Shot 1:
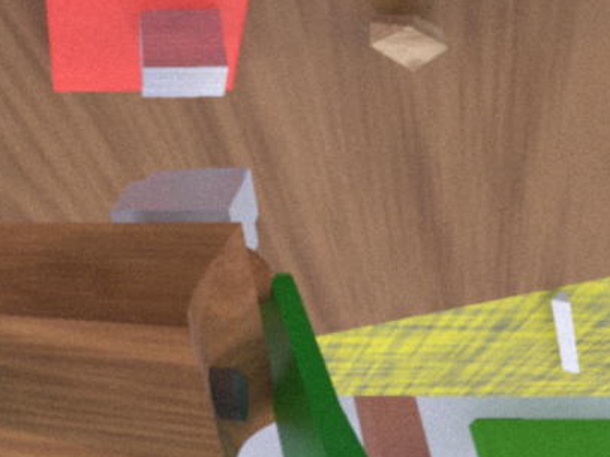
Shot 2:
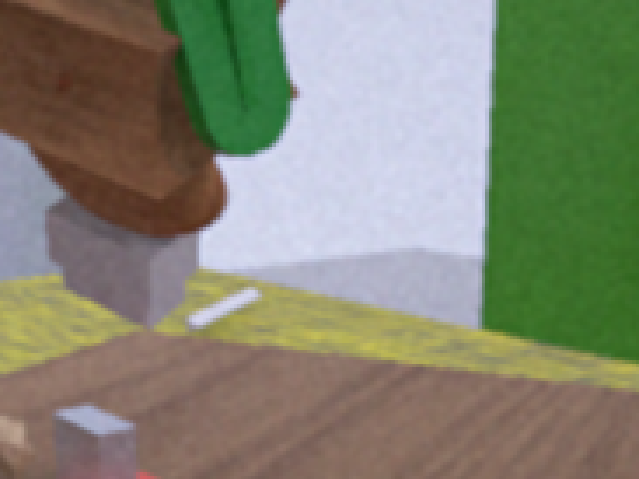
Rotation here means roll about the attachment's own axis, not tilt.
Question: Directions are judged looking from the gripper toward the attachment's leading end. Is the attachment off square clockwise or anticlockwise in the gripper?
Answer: anticlockwise

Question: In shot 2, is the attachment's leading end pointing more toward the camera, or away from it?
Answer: away
